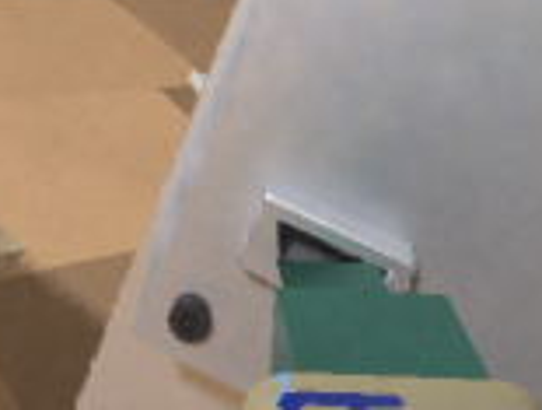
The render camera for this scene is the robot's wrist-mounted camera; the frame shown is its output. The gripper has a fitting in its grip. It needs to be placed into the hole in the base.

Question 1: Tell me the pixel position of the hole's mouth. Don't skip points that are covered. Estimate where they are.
(325, 267)
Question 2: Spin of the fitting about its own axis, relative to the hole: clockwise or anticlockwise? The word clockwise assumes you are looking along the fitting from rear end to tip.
Anticlockwise
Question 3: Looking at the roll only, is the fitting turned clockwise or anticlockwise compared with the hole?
Anticlockwise
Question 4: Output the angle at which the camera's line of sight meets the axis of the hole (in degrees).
27°
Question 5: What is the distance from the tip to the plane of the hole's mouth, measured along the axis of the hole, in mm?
1.1 mm
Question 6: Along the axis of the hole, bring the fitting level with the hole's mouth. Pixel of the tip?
(324, 271)
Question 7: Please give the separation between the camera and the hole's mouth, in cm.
16.0 cm
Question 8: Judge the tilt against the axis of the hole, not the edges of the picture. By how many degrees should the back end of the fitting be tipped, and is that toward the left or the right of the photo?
10°, toward the left.
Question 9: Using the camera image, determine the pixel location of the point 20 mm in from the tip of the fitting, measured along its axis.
(364, 388)
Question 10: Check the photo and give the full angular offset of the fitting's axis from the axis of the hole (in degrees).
10°
